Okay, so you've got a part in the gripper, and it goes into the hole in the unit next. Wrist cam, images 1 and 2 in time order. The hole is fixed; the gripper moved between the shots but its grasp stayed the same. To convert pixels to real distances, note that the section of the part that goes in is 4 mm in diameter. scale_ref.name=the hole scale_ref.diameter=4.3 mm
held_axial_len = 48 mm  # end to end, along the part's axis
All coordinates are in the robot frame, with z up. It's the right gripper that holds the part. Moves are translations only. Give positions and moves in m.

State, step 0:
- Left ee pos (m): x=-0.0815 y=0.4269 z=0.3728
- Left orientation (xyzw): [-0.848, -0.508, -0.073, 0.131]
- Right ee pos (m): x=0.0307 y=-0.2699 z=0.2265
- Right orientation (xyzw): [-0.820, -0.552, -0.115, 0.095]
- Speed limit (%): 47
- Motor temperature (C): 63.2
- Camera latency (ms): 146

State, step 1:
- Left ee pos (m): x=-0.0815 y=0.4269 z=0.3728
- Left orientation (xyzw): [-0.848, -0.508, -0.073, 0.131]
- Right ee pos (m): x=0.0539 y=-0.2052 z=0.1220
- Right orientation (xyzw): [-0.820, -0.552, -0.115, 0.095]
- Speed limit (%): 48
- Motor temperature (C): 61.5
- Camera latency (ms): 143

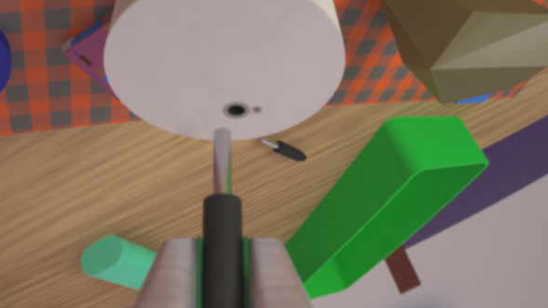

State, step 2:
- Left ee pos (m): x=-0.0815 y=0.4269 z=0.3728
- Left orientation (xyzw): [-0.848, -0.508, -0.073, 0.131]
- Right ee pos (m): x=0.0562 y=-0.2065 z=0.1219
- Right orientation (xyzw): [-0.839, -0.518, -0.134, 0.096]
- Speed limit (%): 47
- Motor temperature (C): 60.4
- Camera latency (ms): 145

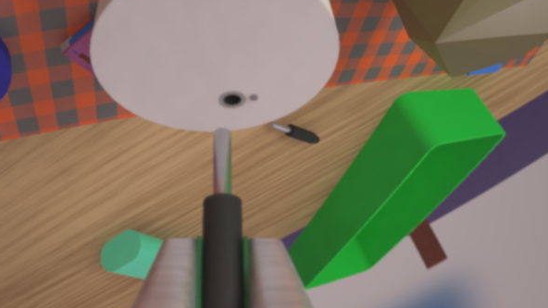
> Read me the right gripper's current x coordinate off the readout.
0.0562

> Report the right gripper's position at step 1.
x=0.0539 y=-0.2052 z=0.1220

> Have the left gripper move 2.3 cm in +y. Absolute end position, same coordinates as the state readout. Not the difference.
x=-0.0815 y=0.4499 z=0.3728
